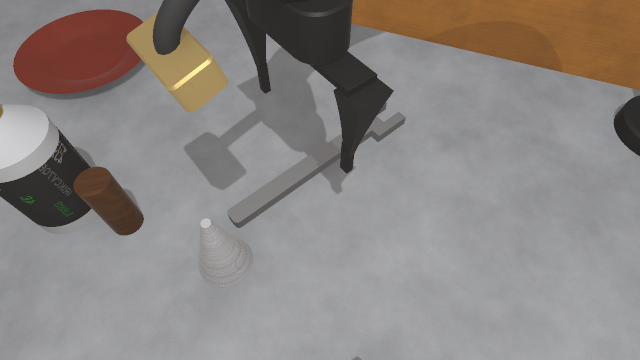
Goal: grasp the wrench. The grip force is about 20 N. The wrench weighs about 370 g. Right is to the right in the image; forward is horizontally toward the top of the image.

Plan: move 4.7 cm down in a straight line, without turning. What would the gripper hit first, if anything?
Nothing
